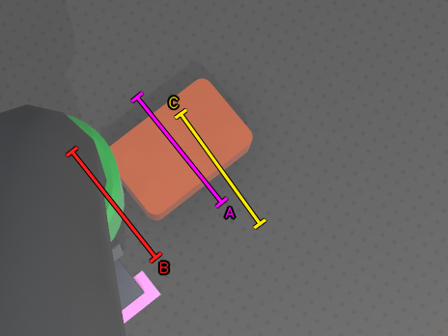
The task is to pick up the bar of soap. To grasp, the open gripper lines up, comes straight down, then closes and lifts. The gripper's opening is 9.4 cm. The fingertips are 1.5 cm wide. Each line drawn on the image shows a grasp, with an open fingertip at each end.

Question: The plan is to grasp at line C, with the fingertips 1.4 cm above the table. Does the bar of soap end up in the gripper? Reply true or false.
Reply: false
